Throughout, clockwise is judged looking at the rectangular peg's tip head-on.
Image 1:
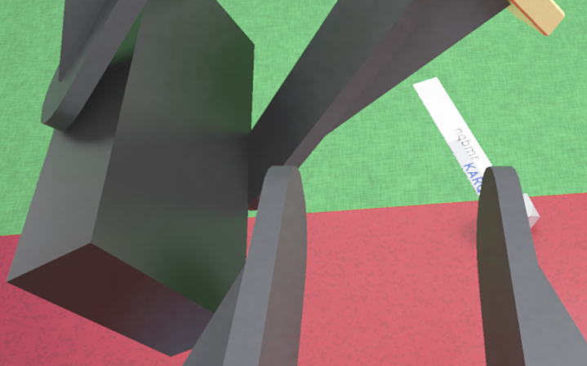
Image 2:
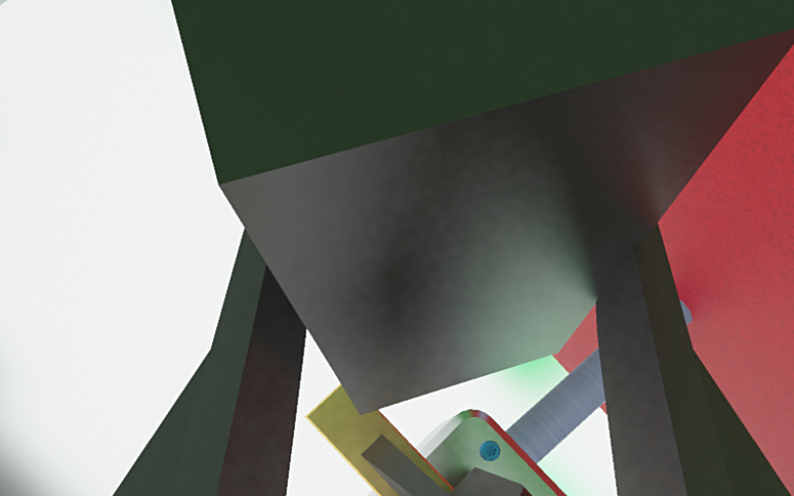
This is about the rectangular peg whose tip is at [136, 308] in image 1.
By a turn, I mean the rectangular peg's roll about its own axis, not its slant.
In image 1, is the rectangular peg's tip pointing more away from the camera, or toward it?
toward
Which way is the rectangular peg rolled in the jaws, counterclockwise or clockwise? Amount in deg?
clockwise, 18°
